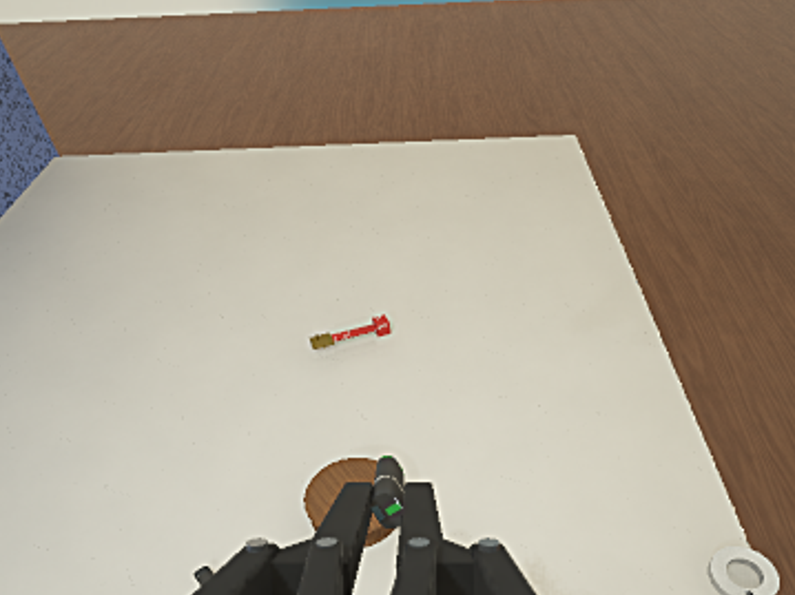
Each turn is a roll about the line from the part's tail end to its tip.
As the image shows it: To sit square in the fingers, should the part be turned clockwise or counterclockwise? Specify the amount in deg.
Clockwise, 30.4°
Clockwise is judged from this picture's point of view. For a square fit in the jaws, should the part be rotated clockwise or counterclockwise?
Clockwise
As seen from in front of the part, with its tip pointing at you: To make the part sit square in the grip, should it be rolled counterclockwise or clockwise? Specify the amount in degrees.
Counterclockwise, 30.4°
